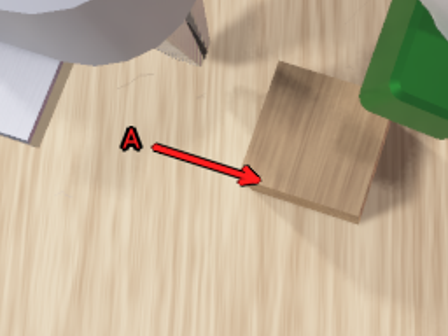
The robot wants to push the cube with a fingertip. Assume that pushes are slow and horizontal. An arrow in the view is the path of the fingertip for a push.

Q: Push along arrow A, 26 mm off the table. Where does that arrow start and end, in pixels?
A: From [155, 147] to [256, 179]

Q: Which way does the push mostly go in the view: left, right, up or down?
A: right

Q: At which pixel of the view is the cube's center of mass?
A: [320, 146]

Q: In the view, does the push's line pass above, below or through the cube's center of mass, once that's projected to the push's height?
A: Below it

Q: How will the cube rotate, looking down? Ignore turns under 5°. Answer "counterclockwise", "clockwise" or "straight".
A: counterclockwise
